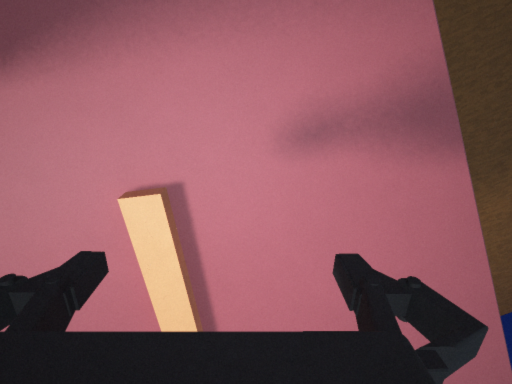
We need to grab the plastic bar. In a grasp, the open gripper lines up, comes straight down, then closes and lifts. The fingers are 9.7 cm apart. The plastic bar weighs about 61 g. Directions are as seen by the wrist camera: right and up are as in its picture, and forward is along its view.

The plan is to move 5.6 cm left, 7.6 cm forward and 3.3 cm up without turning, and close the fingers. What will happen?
It slips out as the fingers close.

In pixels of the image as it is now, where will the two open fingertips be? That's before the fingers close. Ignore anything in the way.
(88, 187) and (225, 189)

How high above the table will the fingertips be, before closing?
1.1 cm

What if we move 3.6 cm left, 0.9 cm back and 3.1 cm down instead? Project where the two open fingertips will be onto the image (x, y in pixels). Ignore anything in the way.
(4, 346) and (252, 345)

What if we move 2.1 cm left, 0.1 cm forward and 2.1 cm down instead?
(58, 309) and (284, 310)

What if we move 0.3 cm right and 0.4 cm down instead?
(115, 271) and (341, 273)

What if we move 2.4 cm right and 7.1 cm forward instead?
(199, 234) and (338, 236)

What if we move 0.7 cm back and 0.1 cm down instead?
(97, 269) and (338, 271)

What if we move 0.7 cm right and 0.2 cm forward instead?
(126, 260) and (348, 261)

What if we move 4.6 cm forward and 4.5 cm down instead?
(150, 317) and (311, 317)
